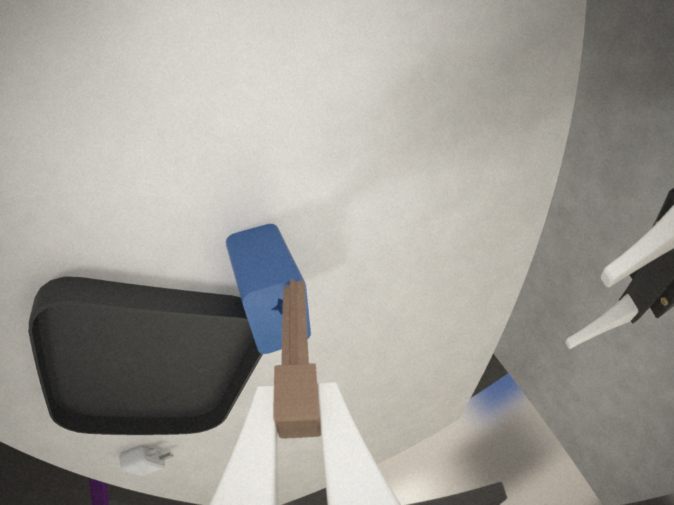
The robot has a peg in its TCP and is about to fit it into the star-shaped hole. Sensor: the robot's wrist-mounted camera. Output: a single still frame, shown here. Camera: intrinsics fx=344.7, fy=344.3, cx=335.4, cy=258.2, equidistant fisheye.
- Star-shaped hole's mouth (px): (283, 305)
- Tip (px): (295, 287)
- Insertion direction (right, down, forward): [-0.40, -0.63, 0.67]
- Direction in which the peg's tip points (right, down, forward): [-0.10, -0.56, 0.82]
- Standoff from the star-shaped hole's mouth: 3 mm
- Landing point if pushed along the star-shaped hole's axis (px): (293, 282)
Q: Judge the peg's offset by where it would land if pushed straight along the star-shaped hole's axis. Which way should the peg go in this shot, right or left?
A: It should go left.
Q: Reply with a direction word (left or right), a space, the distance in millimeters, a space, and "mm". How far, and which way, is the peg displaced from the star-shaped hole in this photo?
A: right 9 mm
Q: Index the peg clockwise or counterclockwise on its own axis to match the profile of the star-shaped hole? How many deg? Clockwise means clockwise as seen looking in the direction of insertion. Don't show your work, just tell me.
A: 2 deg counterclockwise
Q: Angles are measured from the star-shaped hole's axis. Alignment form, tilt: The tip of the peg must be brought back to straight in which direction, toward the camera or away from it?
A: The tip must be brought back 12° toward the camera.
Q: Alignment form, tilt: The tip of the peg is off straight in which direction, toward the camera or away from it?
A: The tip is off straight by 12° away from the camera.
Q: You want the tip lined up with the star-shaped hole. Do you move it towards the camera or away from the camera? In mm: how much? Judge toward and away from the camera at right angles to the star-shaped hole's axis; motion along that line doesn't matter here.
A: 13 mm away
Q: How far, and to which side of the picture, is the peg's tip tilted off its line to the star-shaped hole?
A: 16° to the right
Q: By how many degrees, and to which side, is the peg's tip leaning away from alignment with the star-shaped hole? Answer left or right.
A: 16 degrees, right
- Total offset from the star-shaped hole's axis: 16 mm
